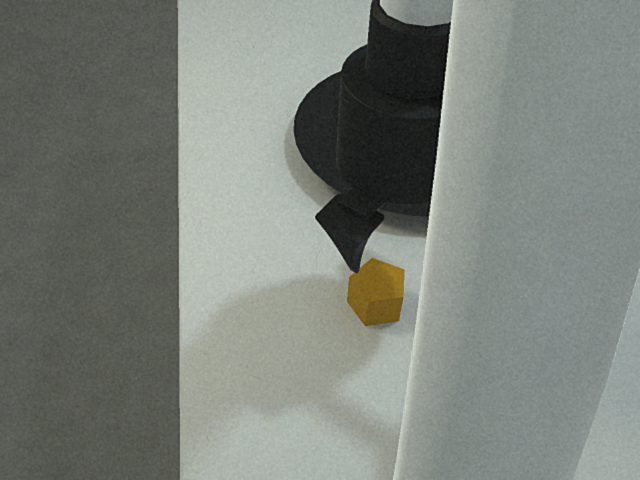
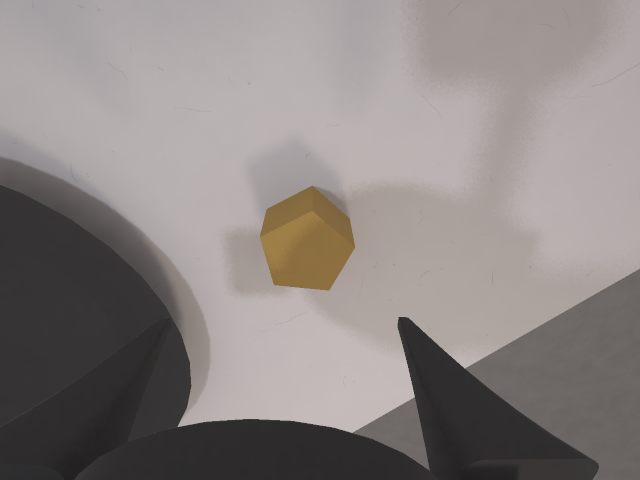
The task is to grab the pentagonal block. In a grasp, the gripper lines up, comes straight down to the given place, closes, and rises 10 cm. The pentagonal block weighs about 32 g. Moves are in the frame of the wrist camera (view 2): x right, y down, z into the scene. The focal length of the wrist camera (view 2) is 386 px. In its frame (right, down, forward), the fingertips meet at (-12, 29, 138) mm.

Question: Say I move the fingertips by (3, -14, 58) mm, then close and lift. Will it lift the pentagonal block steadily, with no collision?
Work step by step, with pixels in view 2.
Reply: Open fingertips: (221, 269) and (380, 269)
Their height above the table: 14 mm
Way in: clear.
The fingers overlap it by 15 mm from their tips.
Width at the pads: 28 mm
Once gripped, the pads press on it about 20° from head-on.
Weight: about 32 g
Center of mass: (306, 239), 18 mm horizontally from the middle of where it's gripped
The pads can hold that.
Answer: Yes
